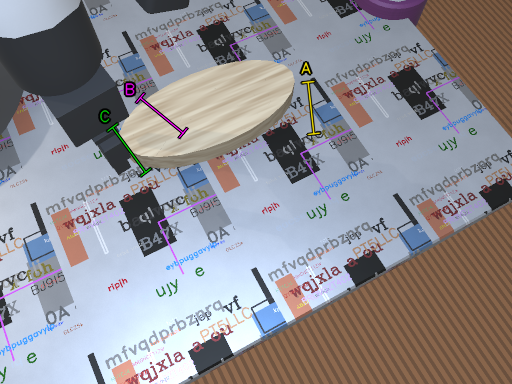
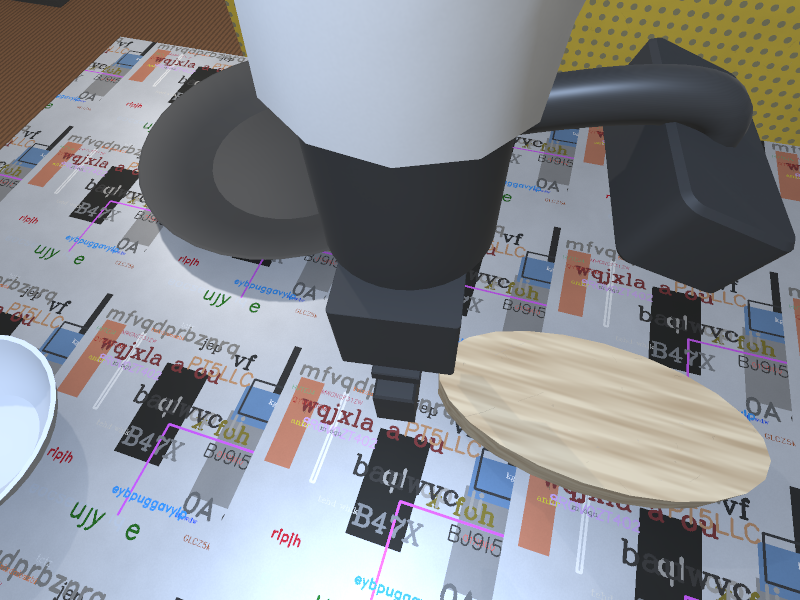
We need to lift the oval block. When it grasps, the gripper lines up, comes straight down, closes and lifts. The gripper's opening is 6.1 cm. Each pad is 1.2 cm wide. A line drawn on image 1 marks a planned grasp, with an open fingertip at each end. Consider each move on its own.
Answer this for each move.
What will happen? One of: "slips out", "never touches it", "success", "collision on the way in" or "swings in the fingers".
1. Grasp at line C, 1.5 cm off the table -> slips out
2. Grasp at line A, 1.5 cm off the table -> never touches it
